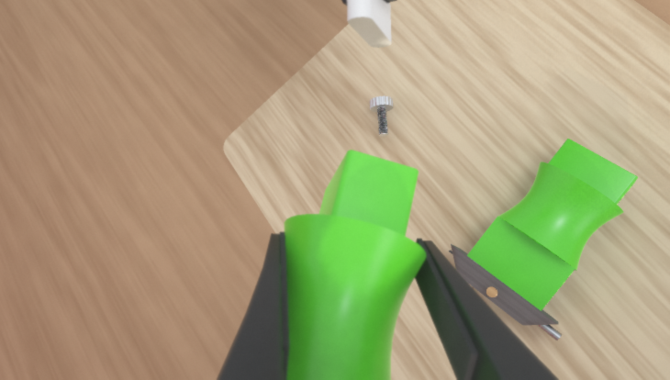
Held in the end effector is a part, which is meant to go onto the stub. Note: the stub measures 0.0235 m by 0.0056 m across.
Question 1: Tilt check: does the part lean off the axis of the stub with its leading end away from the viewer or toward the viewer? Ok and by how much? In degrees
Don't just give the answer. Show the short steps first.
If it were straight, the part would be seen about 87° from end-on
It's seen about 71° from end-on
Its back end leans 87 - 71 = 16° toward the viewer, so its leading end points away from the viewer
Answer: 16° away
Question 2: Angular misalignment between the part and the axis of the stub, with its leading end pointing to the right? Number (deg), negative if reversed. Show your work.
Leading end at (366, 181)
30 mm back along its center line: (337, 301)
If it were straight, that would be at (370, 304)
The difference has a component of 30.9 px to the left
At about 4.28 px/mm, that's 30.9 / 4.28 = 7.2 mm
Its back end leans asin(7.2 / 30) = 14° that way, so its leading end points to the right
Answer: 14
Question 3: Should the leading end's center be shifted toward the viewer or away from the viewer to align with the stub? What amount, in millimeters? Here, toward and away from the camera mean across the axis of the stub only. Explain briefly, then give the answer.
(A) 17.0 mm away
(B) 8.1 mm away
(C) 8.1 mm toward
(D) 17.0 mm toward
Leading end at (366, 181), stub at (370, 33)
Gap along the axis ≈ 34.8 mm
Pushed straight on, it lands at (363, 44)
Its miss has a component of 10.5 px away from the viewer
Scale that way ≈ 1.3 px/mm
Offset = 10.5 / 1.3 = 8.1 mm
Answer: C
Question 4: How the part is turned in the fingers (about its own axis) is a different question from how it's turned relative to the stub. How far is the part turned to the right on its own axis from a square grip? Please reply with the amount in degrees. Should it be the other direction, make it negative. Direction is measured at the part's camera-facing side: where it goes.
1
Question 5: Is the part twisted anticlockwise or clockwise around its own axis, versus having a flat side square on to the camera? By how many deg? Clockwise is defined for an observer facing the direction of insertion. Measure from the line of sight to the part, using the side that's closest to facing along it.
9° clockwise
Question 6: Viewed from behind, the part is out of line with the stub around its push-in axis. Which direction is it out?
Clockwise
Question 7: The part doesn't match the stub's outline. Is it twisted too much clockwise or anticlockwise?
clockwise
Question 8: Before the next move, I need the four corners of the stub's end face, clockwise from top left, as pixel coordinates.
(344, 19), (369, 15), (393, 45), (372, 48)
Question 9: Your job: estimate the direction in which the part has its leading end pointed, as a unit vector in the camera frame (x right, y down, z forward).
[0.28, -0.90, 0.33]
